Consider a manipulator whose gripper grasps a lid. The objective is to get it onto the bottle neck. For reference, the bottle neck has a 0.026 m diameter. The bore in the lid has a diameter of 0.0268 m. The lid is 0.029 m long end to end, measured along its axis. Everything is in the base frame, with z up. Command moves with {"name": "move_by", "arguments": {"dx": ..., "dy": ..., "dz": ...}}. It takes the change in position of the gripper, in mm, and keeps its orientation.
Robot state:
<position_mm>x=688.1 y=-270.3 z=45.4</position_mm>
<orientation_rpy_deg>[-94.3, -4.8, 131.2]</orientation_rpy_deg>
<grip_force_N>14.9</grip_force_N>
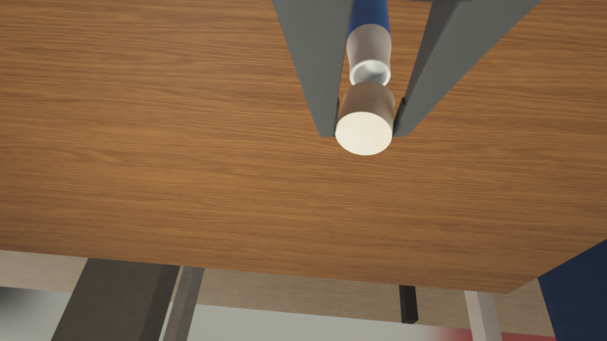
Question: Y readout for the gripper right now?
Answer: -270.3 mm
